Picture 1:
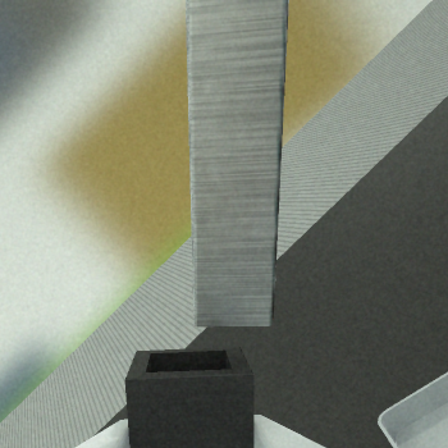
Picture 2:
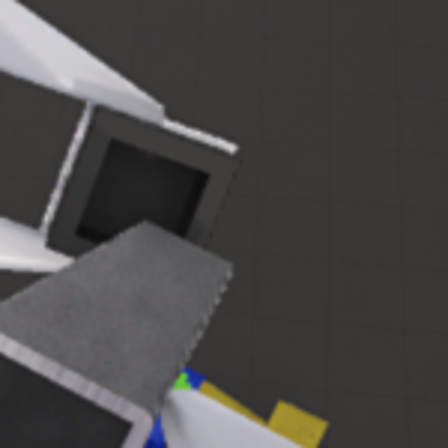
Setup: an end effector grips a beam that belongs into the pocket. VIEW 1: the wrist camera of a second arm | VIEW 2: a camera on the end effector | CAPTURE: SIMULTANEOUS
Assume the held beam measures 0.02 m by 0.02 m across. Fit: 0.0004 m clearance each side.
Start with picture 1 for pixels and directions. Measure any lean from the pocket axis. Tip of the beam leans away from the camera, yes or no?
Yes
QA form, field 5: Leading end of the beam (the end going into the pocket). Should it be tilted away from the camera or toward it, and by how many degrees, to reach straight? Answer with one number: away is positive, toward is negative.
-11°
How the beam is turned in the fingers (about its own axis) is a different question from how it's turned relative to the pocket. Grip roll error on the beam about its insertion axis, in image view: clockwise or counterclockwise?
clockwise
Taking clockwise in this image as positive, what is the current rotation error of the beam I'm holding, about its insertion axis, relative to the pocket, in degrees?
+5°
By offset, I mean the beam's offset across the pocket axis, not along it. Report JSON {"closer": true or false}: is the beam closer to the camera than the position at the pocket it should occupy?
{"closer": false}
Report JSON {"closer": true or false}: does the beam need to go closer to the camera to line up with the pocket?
{"closer": true}
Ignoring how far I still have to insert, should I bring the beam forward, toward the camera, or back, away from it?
I should bring it forward.
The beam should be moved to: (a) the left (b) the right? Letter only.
a
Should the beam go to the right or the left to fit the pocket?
It should go to the left.
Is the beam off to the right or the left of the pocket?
It's off to the right.
